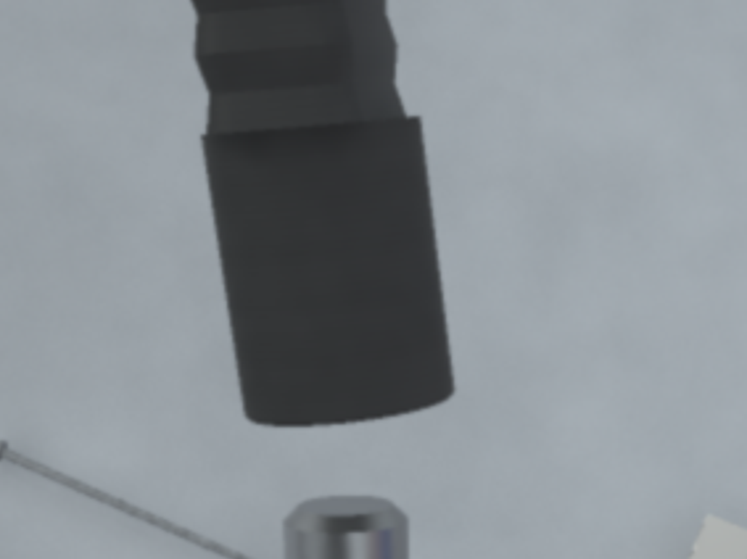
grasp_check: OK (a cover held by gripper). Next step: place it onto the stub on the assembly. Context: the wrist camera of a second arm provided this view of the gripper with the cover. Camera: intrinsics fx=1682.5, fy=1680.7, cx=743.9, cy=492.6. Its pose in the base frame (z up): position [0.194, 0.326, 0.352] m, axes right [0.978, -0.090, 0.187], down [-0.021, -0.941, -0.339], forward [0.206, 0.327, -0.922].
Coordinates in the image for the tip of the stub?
[345, 505]
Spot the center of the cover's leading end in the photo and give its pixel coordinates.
[351, 405]
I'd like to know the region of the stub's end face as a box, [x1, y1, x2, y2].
[297, 495, 393, 515]
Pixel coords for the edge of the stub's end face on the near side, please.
[345, 515]
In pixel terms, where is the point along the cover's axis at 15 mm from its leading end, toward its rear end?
[322, 196]
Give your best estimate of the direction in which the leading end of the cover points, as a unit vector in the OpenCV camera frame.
[0.08, 0.97, 0.24]
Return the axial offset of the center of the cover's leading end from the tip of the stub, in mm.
7.7
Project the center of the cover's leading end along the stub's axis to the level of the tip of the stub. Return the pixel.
[354, 509]
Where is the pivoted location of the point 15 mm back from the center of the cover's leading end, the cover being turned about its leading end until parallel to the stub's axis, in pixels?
[345, 195]
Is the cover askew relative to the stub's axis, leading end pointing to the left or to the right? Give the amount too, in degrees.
6 deg right
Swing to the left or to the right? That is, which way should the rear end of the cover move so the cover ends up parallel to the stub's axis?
right
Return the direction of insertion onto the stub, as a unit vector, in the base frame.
[0.00, -0.85, -0.53]
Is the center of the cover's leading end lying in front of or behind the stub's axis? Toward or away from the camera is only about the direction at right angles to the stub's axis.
in front
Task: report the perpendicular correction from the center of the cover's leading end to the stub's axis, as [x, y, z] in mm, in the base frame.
[-0.6, 0.8, -1.3]
